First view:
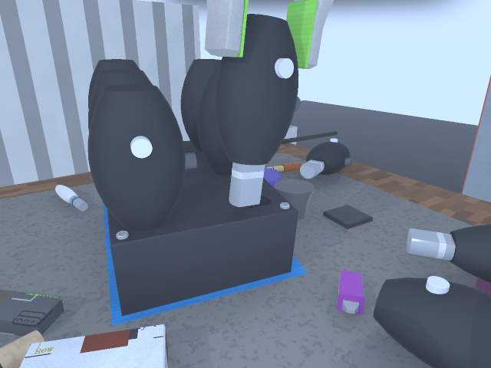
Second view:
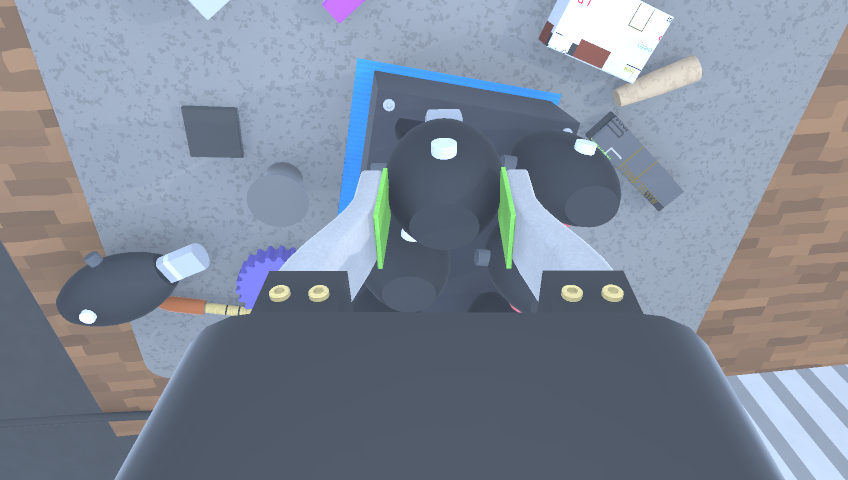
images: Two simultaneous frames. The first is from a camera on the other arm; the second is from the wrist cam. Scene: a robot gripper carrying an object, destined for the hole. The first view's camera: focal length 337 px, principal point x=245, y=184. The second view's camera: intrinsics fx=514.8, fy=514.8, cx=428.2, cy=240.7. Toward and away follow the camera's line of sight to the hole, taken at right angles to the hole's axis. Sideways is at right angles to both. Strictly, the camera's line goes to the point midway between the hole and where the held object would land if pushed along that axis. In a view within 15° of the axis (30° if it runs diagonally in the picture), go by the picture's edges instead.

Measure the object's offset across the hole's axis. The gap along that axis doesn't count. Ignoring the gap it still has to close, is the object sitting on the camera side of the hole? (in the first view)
Yes
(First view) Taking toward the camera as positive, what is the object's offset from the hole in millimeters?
12.7 mm
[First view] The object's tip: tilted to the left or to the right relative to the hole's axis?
left
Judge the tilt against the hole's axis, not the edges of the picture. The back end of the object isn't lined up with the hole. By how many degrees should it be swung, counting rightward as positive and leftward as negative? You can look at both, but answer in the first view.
-4°
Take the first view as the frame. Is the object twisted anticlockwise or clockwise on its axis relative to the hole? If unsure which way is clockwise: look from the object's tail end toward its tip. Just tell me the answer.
anticlockwise
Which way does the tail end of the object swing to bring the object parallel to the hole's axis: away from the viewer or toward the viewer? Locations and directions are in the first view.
toward
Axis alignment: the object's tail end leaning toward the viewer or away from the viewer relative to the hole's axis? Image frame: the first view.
away
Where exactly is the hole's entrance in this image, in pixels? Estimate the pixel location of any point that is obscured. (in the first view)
x=256, y=202
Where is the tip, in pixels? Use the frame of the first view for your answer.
x=244, y=202
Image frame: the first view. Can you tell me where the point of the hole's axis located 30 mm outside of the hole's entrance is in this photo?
x=260, y=150
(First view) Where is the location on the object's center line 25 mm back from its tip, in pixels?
x=249, y=154
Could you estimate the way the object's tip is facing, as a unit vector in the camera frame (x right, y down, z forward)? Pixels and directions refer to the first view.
[-0.11, 0.95, 0.29]
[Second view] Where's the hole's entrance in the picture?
x=412, y=130
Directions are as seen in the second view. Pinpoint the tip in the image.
x=443, y=118
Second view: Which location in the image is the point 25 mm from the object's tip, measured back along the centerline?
x=443, y=142
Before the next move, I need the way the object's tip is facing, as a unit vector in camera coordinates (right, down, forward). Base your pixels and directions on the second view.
[0.02, -0.57, 0.82]
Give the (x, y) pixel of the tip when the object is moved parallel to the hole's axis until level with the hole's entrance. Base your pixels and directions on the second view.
x=441, y=114
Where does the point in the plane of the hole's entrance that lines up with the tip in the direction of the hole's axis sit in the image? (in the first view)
x=243, y=213
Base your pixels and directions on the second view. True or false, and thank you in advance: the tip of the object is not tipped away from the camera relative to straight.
True
